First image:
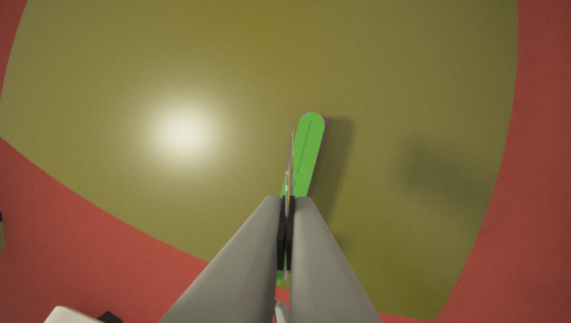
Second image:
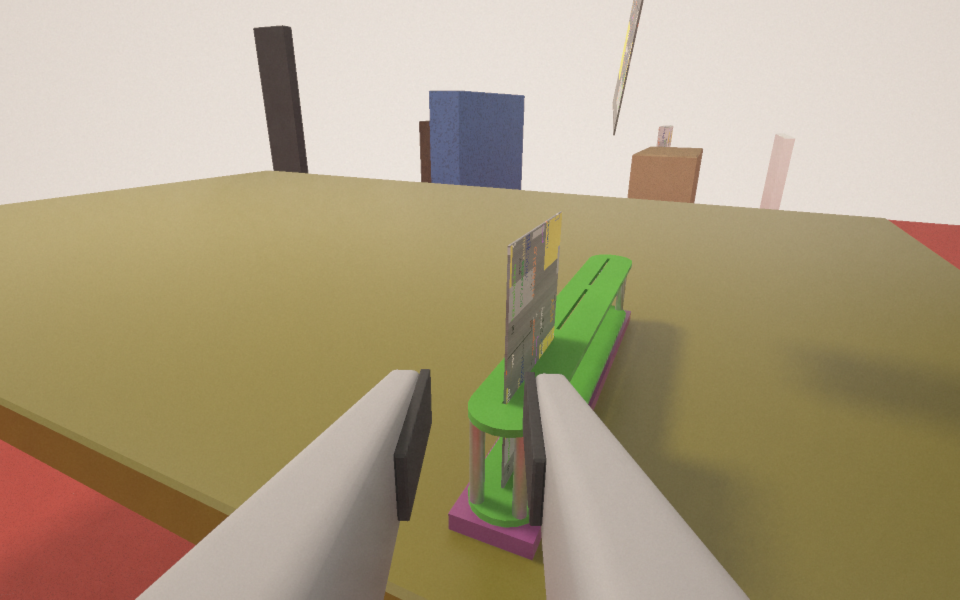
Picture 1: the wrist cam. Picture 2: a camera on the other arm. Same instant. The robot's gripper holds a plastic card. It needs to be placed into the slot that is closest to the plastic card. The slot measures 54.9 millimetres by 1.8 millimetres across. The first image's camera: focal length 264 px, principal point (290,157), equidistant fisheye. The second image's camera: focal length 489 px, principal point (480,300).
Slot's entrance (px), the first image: (304,147)
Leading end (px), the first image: (292,159)
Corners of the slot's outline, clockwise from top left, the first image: (310,121), (311,122), (298,173), (296,172)
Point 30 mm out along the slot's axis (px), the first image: (301,148)
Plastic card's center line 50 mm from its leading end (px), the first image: (290,193)
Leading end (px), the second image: (613,117)
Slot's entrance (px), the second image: (600,270)
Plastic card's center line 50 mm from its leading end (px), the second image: (637,3)
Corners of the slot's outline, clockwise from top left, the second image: (607,258), (610,258), (591,284), (588,284)
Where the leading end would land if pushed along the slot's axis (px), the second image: (598,273)
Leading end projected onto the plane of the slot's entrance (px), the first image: (302,153)

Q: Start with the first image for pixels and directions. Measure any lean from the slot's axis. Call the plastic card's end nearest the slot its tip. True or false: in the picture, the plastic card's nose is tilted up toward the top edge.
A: True

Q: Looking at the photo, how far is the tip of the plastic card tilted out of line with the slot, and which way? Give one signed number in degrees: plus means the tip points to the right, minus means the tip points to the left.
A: -5°

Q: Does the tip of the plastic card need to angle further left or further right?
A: Further right

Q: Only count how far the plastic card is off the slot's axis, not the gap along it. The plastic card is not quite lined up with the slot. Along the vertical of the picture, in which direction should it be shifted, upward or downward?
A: Upward

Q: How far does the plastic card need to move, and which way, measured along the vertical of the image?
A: 6.1 mm toward the top

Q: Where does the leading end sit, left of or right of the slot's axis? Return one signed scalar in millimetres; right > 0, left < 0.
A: -1.5

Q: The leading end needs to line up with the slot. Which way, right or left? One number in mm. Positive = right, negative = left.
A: 1.5

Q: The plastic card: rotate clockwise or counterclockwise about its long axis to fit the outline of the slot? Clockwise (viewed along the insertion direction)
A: Clockwise
